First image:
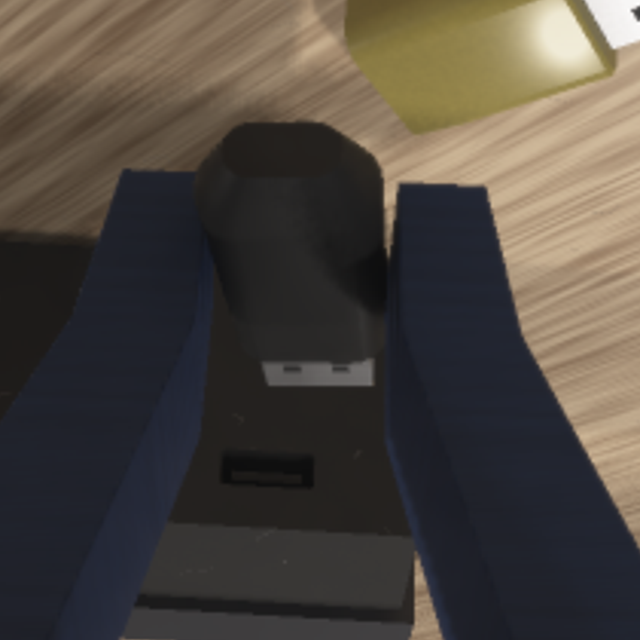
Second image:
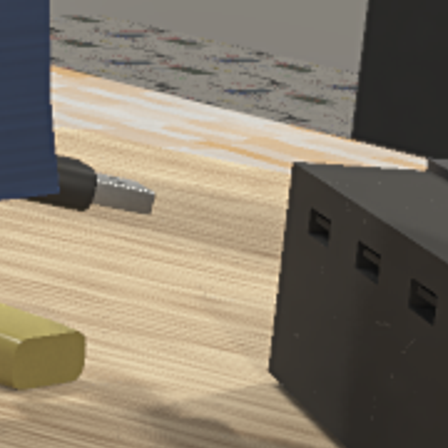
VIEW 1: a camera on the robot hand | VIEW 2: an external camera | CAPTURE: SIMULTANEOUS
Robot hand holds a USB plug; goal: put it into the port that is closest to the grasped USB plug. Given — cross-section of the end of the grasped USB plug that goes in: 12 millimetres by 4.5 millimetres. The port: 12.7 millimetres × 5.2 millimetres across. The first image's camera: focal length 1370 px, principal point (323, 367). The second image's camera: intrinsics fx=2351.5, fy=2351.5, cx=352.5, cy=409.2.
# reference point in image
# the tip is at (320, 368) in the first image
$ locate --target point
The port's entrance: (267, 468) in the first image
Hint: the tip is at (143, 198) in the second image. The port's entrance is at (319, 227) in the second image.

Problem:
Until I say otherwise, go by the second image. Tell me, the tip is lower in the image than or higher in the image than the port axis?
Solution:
higher
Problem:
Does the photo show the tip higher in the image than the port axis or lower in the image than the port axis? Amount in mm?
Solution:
3.4 mm higher
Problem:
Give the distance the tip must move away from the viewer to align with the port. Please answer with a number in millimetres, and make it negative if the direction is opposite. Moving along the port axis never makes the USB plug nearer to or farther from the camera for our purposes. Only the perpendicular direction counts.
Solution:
-5.7
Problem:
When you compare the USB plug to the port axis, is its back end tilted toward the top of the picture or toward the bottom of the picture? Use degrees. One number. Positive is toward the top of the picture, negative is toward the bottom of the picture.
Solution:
8
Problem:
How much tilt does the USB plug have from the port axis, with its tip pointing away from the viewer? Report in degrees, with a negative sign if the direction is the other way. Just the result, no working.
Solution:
7
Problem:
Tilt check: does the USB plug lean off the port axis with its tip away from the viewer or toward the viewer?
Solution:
away
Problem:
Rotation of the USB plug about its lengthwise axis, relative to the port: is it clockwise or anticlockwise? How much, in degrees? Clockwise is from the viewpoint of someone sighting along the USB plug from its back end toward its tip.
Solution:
1° anticlockwise
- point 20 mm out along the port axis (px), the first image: (266, 399)
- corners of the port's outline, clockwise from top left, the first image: (221, 448), (315, 454), (313, 489), (218, 483)
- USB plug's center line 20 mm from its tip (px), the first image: (308, 298)
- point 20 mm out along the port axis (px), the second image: (216, 221)
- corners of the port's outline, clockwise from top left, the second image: (310, 206), (331, 221), (328, 248), (307, 233)
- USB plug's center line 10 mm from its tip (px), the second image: (92, 188)
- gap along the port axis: 32.8 mm
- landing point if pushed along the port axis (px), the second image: (310, 208)
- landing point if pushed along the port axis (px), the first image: (312, 487)
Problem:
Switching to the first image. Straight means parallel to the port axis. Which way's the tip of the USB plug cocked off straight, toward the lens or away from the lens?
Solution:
Away
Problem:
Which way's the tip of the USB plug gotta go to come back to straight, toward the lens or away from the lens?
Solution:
Toward
